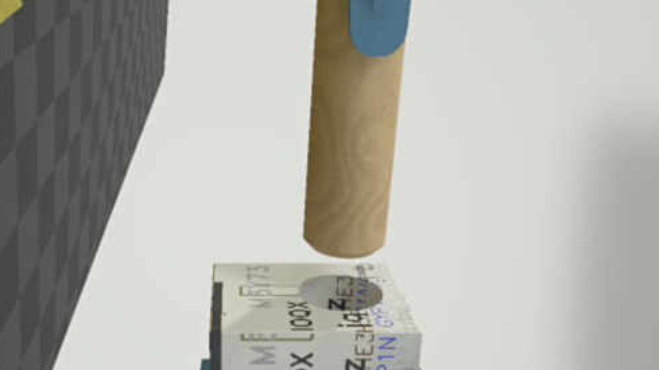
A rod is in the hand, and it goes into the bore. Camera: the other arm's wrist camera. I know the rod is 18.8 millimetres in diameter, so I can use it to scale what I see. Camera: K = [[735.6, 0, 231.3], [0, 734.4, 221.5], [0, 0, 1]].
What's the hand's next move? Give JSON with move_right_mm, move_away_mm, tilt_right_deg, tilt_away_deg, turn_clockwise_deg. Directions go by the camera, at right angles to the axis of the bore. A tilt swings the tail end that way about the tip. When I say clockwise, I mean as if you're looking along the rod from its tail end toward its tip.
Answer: {"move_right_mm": -0.1, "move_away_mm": -4.6, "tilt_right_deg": -1, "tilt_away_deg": 0, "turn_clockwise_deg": 0}
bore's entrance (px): (340, 292)
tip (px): (343, 246)
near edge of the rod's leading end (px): (342, 258)
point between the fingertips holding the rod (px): (367, 49)
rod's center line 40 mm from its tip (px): (357, 70)
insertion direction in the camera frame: [0.00, 0.94, 0.34]
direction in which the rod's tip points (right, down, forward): [-0.02, 0.94, 0.34]
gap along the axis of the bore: 9.4 mm
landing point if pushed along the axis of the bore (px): (341, 283)
